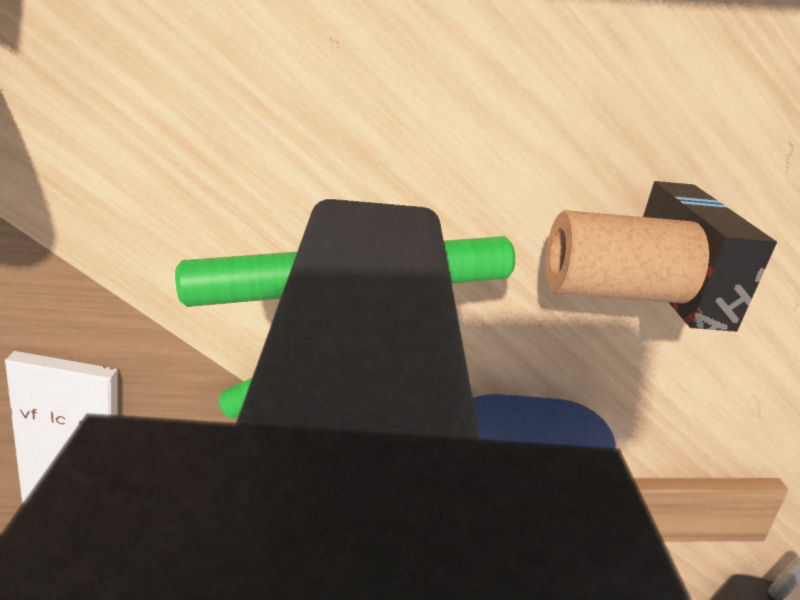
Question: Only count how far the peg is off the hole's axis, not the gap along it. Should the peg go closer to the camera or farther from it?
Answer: Farther
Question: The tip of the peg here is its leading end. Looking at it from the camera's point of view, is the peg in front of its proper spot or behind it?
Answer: front
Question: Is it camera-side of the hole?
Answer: Yes.
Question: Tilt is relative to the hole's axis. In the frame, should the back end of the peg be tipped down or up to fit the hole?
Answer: up
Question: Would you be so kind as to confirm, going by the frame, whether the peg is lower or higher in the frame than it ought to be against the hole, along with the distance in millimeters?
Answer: Lower, 1.8 mm
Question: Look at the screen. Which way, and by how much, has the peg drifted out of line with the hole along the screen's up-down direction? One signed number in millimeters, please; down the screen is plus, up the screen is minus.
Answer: +1.8 mm
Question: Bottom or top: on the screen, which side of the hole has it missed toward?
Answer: bottom
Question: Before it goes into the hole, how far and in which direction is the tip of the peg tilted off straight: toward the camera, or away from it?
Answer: 9° away from the camera
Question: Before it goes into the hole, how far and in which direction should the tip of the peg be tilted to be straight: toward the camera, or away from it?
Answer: 9° toward the camera
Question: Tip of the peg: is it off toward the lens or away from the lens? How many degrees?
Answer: Away from the lens, 9°
